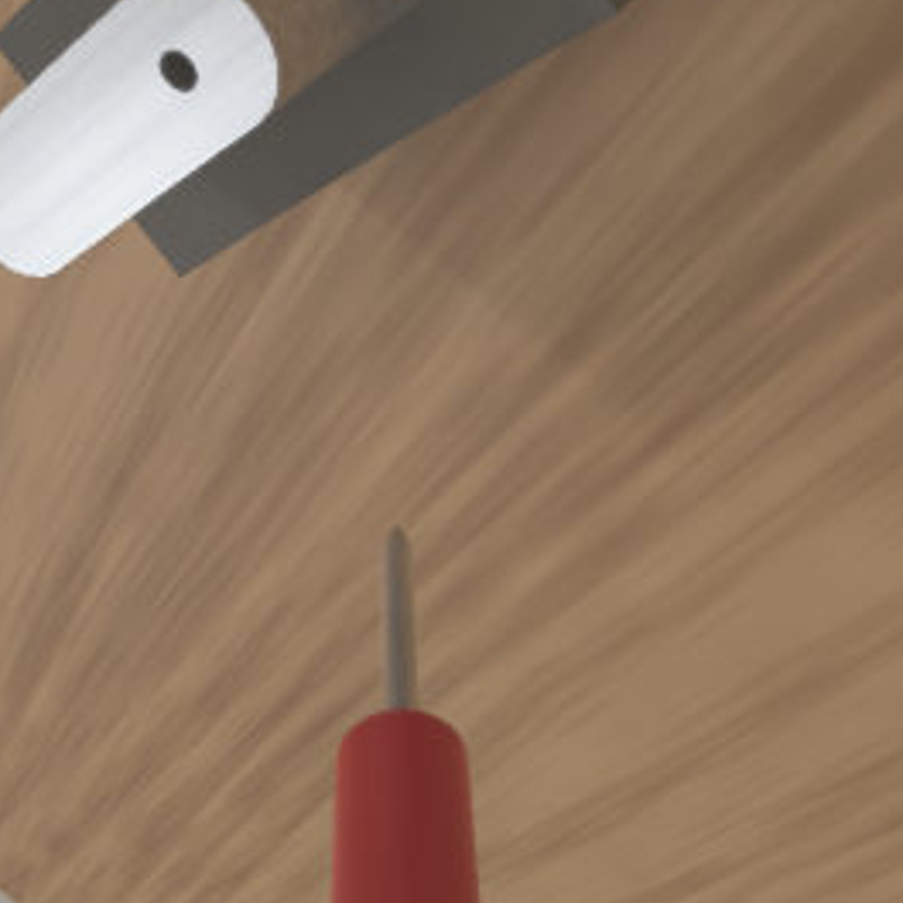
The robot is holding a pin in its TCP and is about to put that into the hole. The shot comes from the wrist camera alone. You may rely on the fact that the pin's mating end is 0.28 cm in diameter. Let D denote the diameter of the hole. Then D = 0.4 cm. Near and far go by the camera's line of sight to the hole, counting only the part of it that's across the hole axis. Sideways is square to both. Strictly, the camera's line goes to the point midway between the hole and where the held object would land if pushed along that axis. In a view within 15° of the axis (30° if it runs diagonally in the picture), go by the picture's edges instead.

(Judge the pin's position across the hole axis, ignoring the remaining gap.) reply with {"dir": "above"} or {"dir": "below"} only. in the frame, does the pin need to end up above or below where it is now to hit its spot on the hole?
{"dir": "above"}
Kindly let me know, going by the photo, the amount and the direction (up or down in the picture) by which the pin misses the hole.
Down, 42 mm
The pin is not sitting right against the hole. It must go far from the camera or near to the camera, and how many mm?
Near to the camera, by 19 mm.
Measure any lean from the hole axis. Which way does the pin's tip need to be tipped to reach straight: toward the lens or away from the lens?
Toward the lens, by 33°.
